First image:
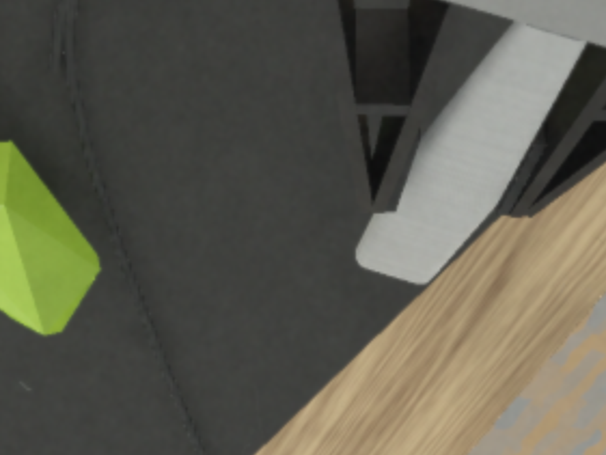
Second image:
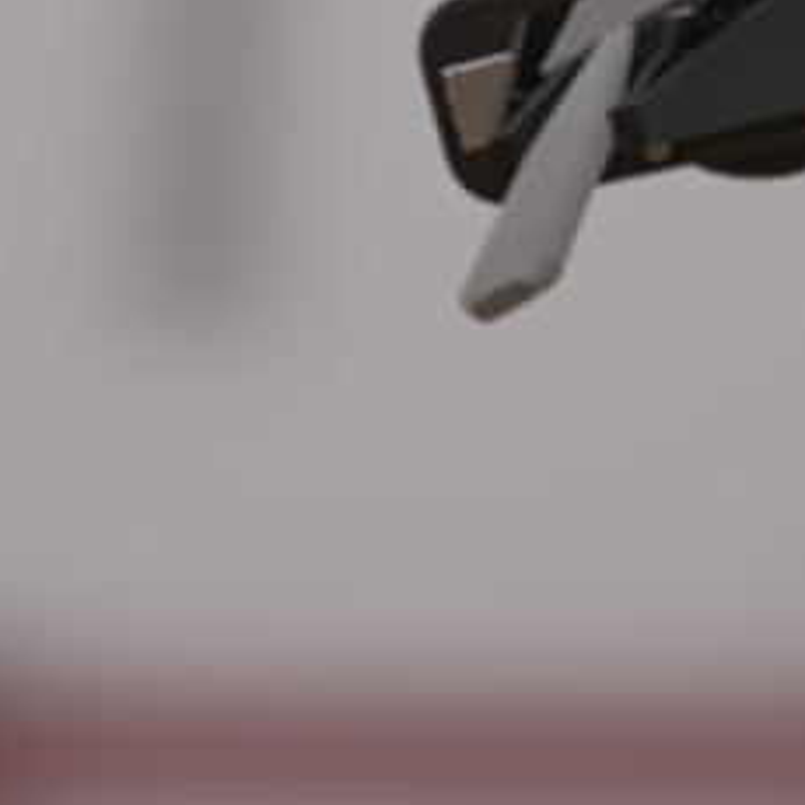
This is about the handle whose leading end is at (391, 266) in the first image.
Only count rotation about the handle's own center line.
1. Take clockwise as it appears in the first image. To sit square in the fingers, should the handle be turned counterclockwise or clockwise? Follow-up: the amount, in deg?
15.7° counterclockwise
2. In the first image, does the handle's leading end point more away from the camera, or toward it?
Away
